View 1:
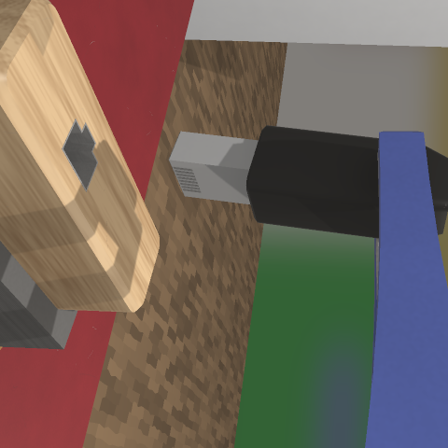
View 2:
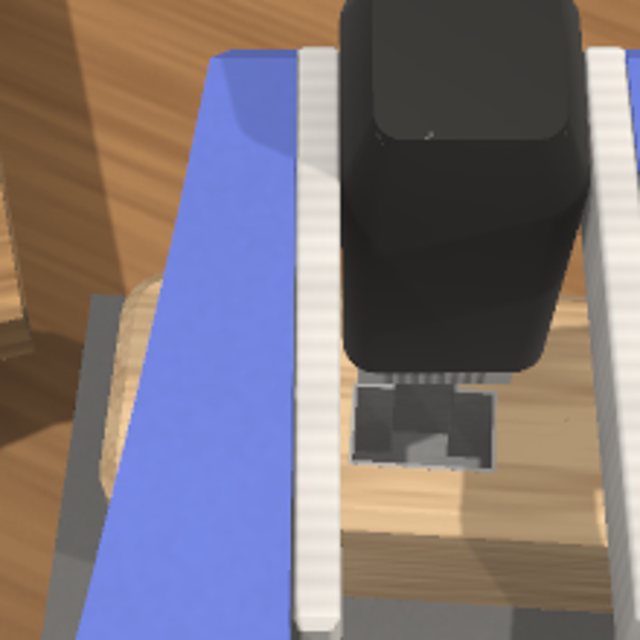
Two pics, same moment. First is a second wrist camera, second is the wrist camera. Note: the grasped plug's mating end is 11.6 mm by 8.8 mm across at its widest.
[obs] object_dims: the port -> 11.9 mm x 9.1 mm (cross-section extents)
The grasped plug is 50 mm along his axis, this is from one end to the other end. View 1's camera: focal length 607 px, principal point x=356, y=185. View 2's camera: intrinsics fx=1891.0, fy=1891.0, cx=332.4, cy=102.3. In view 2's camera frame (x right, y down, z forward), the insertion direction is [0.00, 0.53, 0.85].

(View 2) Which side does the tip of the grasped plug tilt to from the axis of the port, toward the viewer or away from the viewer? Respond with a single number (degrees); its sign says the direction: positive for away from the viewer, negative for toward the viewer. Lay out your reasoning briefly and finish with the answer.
Tip at x=433, y=344
30 mm back along its center line: x=451, y=192
If it were straight, that would be at x=453, y=144
The difference has a component of 45.7 px toward the viewer
At about 13.59 px/mm, that's 45.7 / 13.59 = 3.4 mm
Its back end leans asin(3.4 / 30) = 7° that way, so its tip points away from the viewer
Answer: 7
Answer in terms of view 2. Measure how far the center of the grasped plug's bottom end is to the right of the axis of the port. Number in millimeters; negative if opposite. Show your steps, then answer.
Tip at x=433, y=344, port at x=423, y=427
Gap along the axis ≈ 19.4 mm
Pushed straight in, it lands at x=423, y=439
Its miss has a component of 1.6 px to the right
Scale that way ≈ 11.63 px/mm
Offset = 1.6 / 11.63 = 0.1 mm
Answer: 0.1
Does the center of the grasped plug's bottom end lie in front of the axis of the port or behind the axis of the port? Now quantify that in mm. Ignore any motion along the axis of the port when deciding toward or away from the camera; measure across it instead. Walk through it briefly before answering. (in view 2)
View 2: tip at x=433, y=344, port at x=423, y=427
View 1: tip at x=181, y=164, port at x=80, y=156
Let g be the gap along the axis, d the offset away from view 2's camera, and s the offset to the right in view 2
s ≈ 0.1 mm
In view 2 it looks 6.4 mm out along the axis: 0.38 g + 0.92 d = 6.4
In view 1 it looks 17.2 mm out along the axis: 0.9 g + 0.3 d + 0.32 s = 17.2
Solving: g = 19.4 mm, d = -1.1 mm
Answer: In front, 1.1 mm
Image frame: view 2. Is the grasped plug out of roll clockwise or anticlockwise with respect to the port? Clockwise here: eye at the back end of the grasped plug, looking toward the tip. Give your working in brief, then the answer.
Across its tip, its midline runs from x=358, y=344 to x=508, y=343
Matched to the port, that would run from x=358, y=339 to x=508, y=348
So it's rolled about 4° anticlockwise
Answer: Anticlockwise
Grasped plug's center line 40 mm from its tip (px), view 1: x=394, y=190
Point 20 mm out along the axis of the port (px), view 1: x=186, y=159
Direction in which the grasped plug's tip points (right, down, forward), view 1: [-0.99, -0.12, 0.09]
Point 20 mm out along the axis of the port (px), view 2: x=433, y=327
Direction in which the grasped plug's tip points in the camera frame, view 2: [0.01, 0.43, 0.90]
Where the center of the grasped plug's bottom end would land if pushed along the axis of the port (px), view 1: x=79, y=160
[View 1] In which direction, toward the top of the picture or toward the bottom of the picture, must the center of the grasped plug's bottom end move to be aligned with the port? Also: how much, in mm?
Up, 0.9 mm
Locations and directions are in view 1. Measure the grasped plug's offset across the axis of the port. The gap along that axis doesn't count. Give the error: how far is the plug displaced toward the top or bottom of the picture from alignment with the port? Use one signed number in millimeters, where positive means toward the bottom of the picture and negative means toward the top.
+0.9 mm
